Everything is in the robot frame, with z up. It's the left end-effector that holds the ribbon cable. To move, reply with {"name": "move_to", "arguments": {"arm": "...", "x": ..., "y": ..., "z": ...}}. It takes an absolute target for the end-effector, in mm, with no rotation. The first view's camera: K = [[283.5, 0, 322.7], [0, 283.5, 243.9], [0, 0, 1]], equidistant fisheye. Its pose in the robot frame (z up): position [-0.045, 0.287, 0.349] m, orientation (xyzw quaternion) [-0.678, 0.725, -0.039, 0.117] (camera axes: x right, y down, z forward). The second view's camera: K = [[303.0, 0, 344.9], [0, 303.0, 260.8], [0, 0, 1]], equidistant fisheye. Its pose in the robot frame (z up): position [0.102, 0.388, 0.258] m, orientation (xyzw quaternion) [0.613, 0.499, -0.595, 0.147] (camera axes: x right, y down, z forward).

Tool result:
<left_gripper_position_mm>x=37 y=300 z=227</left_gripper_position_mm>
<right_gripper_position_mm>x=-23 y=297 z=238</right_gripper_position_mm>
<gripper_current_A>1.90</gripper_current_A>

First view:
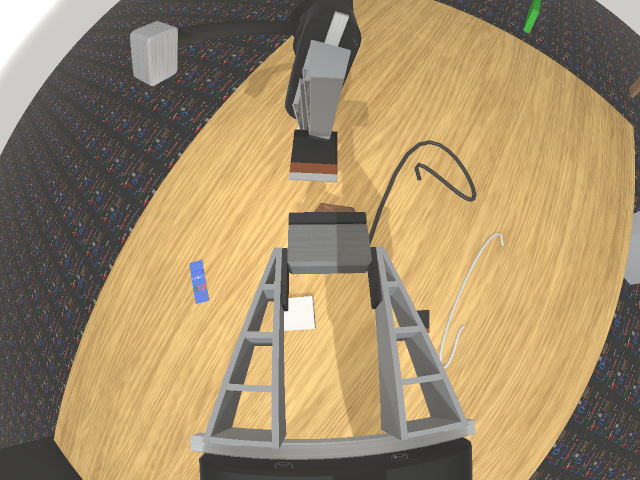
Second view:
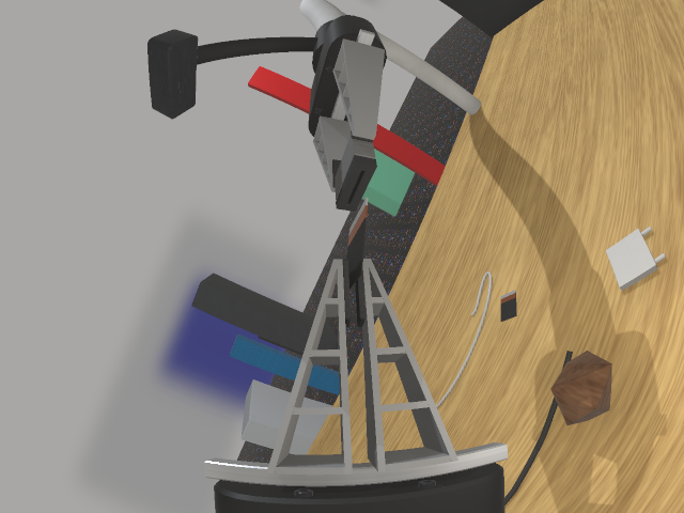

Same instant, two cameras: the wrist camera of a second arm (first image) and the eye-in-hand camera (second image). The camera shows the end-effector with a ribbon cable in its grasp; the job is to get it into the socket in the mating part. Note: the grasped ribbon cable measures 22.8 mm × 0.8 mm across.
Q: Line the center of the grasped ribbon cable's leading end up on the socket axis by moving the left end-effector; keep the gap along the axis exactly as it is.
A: {"name": "move_to", "arguments": {"arm": "left", "x": 36, "y": 295, "z": 224}}
